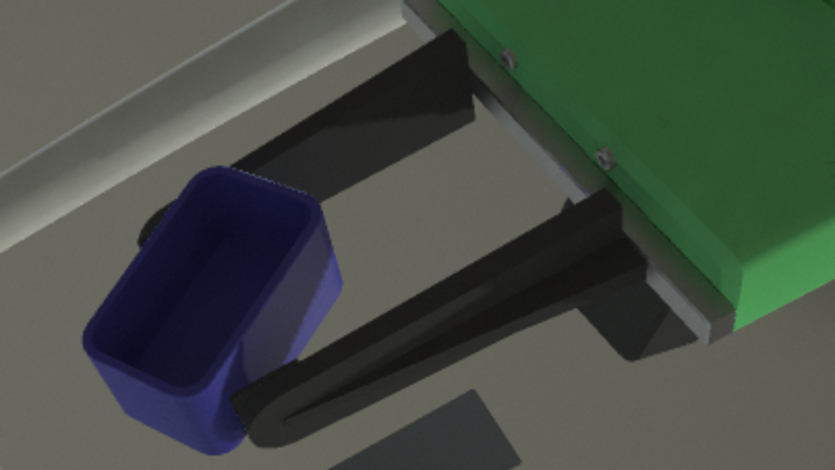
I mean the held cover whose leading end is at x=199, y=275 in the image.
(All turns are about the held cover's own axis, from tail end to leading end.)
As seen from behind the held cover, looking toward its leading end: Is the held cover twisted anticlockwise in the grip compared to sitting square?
no
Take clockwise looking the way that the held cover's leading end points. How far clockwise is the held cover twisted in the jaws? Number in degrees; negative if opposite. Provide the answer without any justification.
31
